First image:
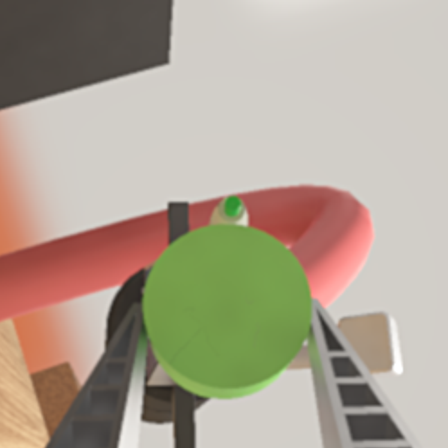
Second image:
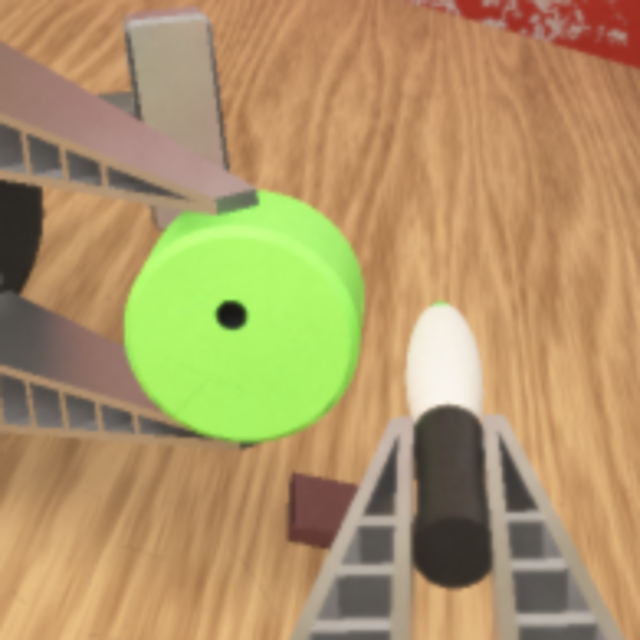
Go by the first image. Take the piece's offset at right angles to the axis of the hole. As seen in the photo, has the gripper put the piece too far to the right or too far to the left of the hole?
It has put it too far to the left.
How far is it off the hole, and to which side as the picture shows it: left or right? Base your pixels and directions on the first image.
8.9 mm to the left
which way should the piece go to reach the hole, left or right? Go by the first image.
right
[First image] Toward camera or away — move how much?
32.1 mm toward the camera.
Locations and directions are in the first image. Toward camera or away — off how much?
32.1 mm away from the camera.
